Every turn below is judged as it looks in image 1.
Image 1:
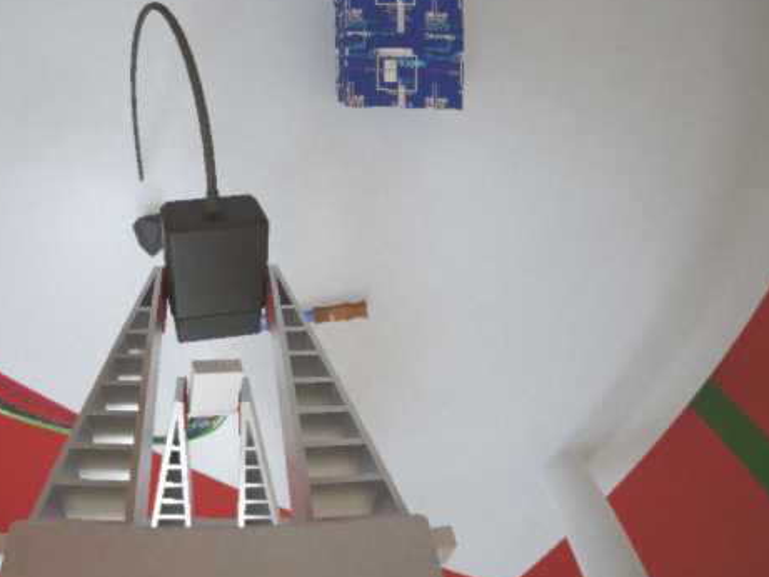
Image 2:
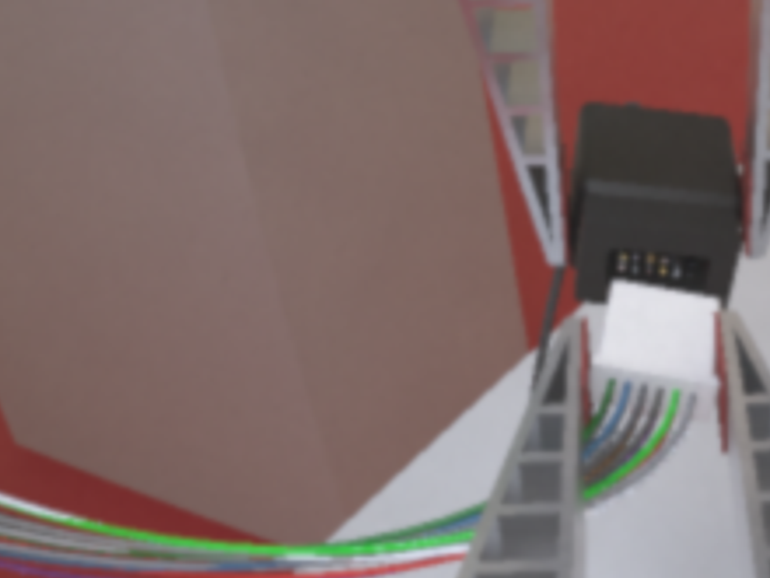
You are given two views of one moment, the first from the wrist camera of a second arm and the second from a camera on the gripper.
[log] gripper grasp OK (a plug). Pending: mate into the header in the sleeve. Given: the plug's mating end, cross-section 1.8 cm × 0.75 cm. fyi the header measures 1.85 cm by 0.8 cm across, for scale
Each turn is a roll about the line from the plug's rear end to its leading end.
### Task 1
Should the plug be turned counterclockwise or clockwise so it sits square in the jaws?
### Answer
clockwise
